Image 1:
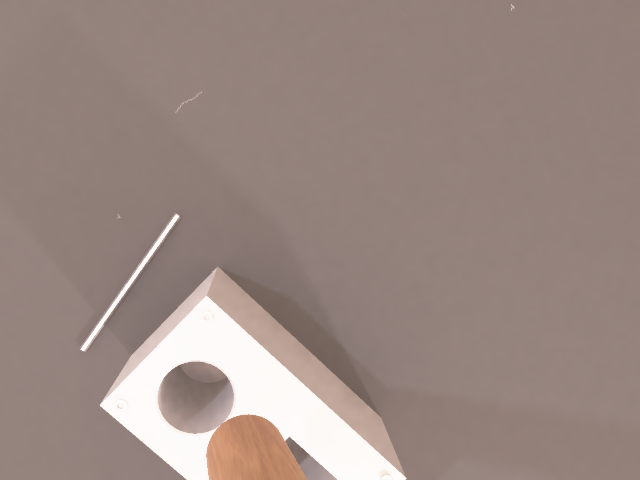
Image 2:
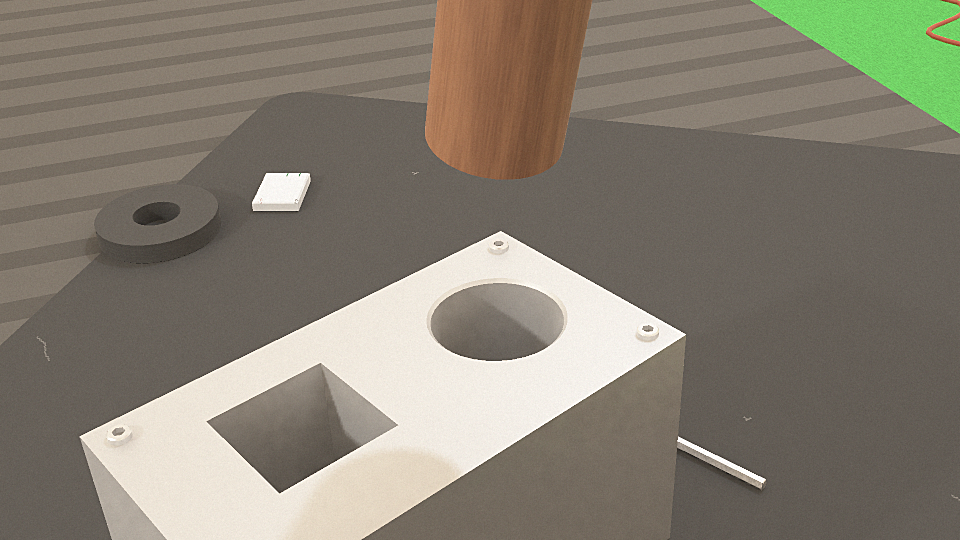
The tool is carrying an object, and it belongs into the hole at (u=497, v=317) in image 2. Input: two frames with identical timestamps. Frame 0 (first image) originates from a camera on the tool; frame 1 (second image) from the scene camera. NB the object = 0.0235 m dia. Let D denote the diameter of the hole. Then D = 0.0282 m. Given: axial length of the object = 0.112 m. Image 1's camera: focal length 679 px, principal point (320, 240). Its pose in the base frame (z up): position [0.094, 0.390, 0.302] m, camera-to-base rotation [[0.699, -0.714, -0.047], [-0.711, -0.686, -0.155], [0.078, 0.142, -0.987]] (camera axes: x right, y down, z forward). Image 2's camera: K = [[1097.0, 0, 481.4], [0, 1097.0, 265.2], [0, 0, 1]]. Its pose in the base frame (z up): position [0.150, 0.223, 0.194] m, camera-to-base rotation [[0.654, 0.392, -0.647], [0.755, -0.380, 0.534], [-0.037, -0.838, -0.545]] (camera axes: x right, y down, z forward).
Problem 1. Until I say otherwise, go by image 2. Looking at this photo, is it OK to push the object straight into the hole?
Not yet. Tilt the object's rear end 9 degrees left and 8 degrees away from the camera, pivoting on its tip. Move the object 20.3 mm away from the camera. Then push it straight in.
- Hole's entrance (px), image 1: (195, 398)
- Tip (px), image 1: (246, 454)
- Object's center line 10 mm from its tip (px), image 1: (249, 464)
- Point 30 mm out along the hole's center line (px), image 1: (186, 432)
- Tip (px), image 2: (494, 137)
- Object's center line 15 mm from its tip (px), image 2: (505, 60)
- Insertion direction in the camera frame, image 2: [0.04, 0.84, 0.54]
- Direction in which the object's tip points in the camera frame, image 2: [-0.11, 0.75, 0.65]
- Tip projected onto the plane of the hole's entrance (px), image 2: (502, 378)
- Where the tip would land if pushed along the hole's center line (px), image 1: (250, 390)
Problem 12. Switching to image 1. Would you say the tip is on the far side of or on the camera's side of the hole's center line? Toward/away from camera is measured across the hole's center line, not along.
Camera's side
